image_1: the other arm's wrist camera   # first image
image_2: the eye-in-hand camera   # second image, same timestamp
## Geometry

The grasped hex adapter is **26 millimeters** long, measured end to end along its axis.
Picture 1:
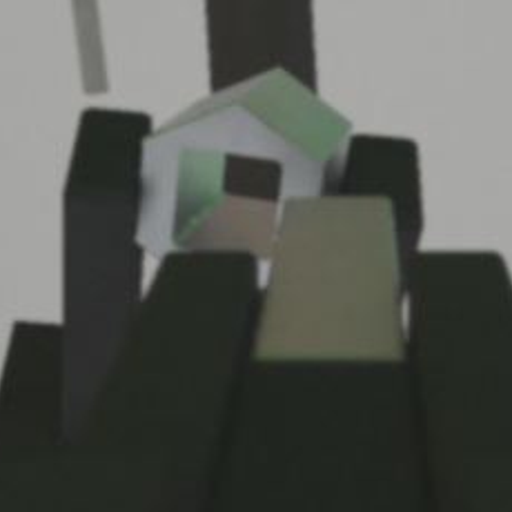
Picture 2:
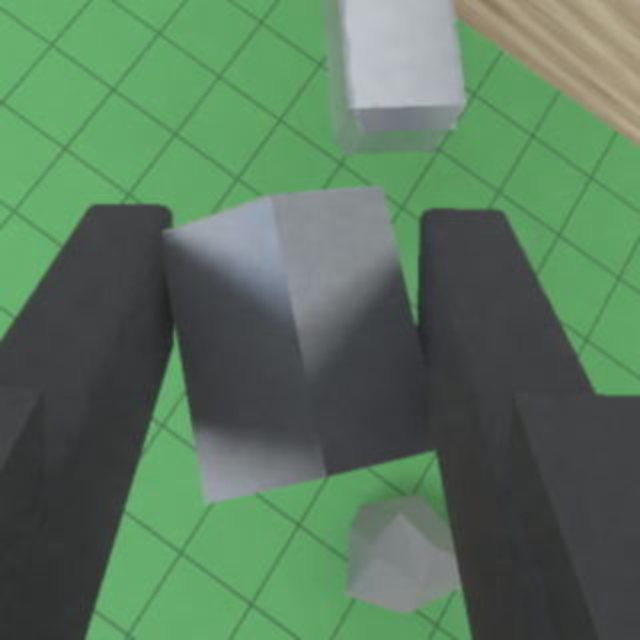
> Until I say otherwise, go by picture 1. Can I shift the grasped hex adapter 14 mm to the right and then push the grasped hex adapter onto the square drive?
Not yet. Tilt the grasped hex adapter's tail end 7.9° to the left, pivoting on its leading end. Roll it 6.8° clockwise, as seen from its tail end. Then make that move, and guide it straight on.
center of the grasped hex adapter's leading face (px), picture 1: [226, 204]
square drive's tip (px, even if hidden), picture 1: [337, 244]
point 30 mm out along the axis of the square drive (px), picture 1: [340, 180]
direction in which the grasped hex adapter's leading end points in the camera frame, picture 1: [-0.14, 0.14, -0.98]
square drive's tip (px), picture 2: [399, 142]
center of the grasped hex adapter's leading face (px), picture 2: [273, 221]
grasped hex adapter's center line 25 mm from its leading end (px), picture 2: [323, 465]
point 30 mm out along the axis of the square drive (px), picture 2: [429, 434]
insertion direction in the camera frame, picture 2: [-0.07, -0.93, 0.36]
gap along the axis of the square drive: 7 mm
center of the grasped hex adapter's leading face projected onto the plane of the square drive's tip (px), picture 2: [269, 154]
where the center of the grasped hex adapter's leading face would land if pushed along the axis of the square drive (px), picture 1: [220, 221]
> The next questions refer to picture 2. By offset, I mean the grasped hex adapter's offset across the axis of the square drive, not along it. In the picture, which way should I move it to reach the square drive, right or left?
right
